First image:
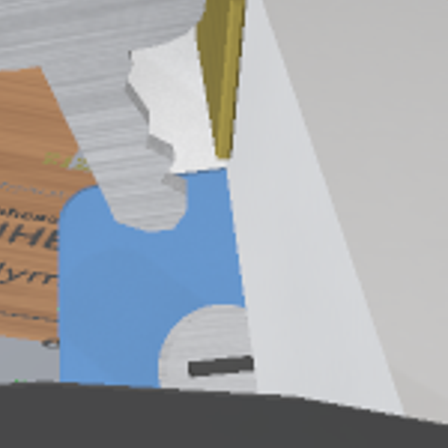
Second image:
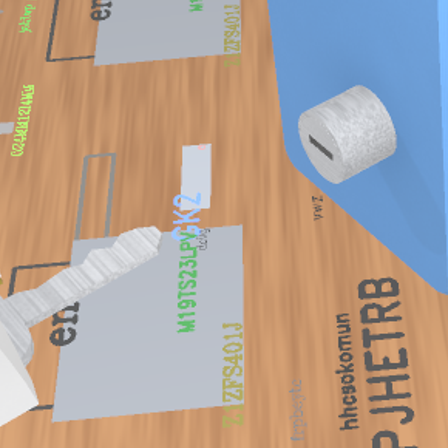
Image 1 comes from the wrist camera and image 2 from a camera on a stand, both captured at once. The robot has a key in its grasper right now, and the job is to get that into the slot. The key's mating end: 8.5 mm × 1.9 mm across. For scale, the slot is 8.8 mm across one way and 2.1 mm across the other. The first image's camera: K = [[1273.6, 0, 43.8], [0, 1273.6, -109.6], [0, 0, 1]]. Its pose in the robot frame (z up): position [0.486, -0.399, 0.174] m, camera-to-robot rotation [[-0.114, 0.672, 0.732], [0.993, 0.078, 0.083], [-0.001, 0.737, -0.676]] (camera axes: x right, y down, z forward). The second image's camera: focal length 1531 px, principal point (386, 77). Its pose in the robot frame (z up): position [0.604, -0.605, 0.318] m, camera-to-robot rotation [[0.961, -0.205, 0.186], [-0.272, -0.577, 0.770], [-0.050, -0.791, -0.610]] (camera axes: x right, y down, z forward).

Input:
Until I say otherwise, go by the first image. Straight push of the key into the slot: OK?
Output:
Yes. It's lined up and straight, so slide it straight in.
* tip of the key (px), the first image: (161, 222)
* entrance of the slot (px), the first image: (221, 366)
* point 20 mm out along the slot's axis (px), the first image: (194, 302)
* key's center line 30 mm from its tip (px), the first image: (91, 65)
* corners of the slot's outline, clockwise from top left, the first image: (188, 362), (253, 355), (255, 371), (189, 377)
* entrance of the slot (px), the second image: (321, 147)
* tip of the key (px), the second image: (159, 232)
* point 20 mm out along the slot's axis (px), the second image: (243, 188)
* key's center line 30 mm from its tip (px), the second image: (27, 306)
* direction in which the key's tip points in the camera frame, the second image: [0.78, -0.43, 0.46]
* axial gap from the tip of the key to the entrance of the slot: 40.5 mm
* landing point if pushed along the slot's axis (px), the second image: (321, 147)
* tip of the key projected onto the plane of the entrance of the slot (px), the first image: (221, 366)
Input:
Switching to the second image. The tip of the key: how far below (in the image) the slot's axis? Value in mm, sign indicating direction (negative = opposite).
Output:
0.0
